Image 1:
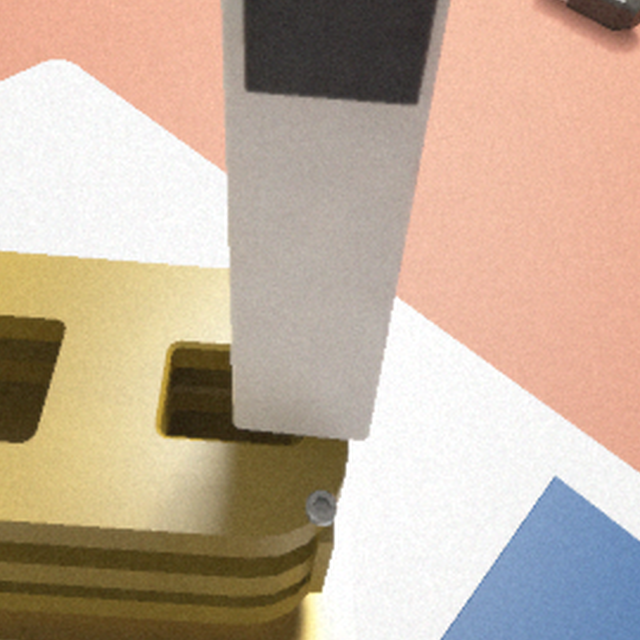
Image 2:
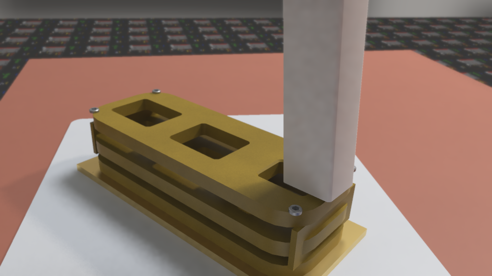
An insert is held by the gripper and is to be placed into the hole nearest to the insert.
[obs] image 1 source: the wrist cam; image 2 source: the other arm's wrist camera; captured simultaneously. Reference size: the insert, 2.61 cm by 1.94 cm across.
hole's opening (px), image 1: (232, 391)
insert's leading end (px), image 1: (304, 387)
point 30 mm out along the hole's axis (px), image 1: (241, 293)
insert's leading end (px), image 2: (317, 182)
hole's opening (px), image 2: (291, 176)
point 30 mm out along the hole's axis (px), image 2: (297, 118)
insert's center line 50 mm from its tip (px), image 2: (321, 78)
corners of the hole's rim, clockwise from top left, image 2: (256, 173), (280, 159), (326, 178), (303, 195)
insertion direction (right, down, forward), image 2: [-0.04, 0.89, 0.45]
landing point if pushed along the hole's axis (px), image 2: (316, 187)
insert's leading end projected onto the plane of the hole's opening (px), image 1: (303, 394)

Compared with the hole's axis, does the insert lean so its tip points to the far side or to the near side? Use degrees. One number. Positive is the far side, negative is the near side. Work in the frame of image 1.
3.6

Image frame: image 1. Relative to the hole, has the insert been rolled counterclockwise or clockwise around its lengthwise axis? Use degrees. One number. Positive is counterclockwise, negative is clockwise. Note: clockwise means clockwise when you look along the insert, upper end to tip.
-3.8

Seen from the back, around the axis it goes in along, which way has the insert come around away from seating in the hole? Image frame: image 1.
Clockwise

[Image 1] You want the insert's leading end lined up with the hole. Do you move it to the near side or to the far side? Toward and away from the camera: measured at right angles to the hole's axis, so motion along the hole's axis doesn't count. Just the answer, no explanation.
near side

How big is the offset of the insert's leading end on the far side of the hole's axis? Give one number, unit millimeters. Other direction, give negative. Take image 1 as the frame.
1.4

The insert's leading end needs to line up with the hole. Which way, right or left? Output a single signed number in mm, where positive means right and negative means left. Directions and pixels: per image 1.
-14.0

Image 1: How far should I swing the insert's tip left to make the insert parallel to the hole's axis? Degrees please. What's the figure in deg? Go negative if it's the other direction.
3.2

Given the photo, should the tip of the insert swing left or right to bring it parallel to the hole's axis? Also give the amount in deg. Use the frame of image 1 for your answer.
left, 3.2°
